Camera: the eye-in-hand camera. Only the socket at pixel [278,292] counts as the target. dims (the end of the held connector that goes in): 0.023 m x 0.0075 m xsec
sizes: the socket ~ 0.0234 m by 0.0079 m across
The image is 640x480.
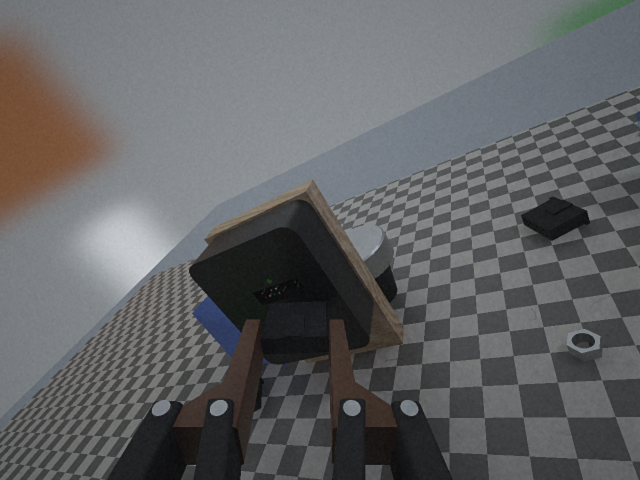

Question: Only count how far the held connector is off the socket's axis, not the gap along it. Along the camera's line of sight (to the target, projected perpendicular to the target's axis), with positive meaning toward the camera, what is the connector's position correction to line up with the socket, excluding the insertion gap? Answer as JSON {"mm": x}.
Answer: {"mm": 1.5}
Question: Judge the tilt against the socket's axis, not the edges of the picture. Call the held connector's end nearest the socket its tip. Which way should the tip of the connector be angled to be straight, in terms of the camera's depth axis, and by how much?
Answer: Toward the camera, 9°
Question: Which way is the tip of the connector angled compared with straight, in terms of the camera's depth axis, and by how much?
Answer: Away from the camera, 9°
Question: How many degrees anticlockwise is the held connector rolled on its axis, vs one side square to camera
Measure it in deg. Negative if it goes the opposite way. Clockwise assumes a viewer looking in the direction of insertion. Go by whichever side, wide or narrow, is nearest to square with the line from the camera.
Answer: 9
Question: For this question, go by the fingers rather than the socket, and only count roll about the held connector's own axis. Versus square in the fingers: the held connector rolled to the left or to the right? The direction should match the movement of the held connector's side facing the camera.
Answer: left
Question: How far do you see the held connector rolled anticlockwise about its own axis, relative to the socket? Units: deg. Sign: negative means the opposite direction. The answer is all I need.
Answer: -27
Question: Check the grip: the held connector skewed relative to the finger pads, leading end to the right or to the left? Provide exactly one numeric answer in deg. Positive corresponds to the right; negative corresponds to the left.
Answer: 0
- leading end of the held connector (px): [298, 309]
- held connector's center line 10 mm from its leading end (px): [296, 326]
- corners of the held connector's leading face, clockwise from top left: [269, 303], [325, 300], [326, 314], [271, 317]
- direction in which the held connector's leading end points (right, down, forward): [0.00, -0.50, 0.87]
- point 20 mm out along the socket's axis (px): [262, 329]
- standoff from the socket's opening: 3.1 mm
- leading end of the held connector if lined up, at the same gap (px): [276, 297]
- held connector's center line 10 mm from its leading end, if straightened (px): [291, 327]
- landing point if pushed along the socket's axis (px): [300, 303]
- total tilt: 13°
